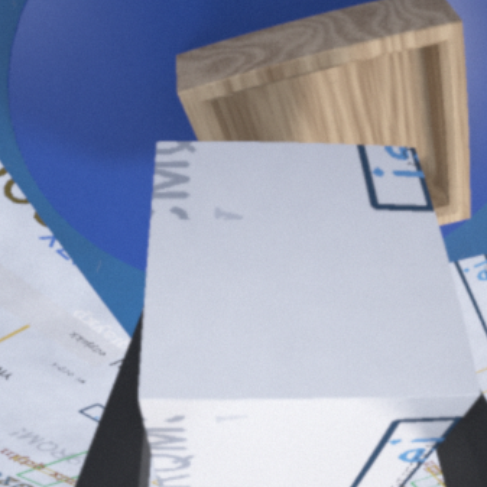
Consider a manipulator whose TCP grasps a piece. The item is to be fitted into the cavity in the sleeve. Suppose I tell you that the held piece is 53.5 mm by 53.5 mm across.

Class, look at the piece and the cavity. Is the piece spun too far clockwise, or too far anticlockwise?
clockwise

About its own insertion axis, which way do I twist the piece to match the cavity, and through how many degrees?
Counterclockwise, through 18 degrees.

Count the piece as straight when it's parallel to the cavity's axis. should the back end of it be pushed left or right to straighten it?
right

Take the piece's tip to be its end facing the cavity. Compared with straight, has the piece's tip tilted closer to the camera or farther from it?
Closer to the camera.

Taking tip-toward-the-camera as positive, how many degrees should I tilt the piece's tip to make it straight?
-2 degrees

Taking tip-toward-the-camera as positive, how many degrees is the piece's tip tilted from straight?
2 degrees

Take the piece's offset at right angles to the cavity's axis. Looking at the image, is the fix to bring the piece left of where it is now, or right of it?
The fix is to bring it right.
